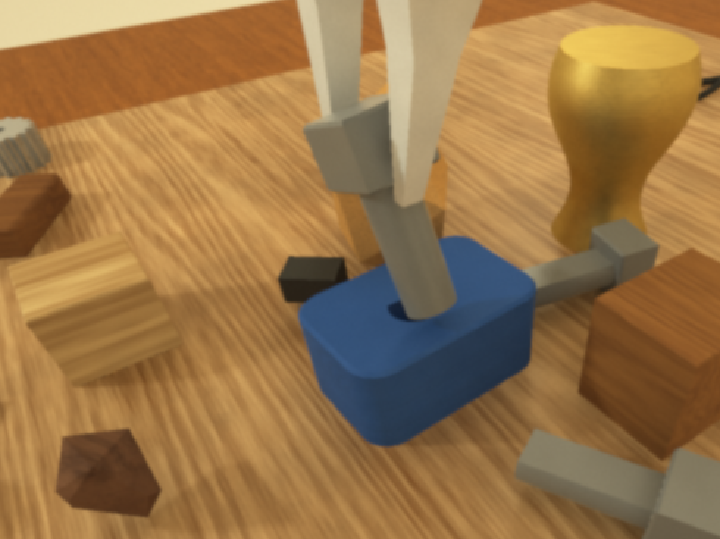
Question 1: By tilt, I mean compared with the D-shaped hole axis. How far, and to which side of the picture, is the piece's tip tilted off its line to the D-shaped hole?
14° to the right

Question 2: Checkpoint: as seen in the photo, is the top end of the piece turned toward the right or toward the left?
left

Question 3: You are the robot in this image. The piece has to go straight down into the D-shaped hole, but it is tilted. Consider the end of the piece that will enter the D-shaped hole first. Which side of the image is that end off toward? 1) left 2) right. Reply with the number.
2

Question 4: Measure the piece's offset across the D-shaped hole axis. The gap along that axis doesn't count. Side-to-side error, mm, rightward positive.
6.1 mm

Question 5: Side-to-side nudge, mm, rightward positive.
-6.1 mm

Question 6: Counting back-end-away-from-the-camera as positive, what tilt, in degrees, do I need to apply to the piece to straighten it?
-13 degrees

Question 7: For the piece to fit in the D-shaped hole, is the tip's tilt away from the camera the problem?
No

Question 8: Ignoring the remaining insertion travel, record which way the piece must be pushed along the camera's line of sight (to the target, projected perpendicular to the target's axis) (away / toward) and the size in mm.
Away, 9.5 mm

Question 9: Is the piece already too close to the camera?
Yes
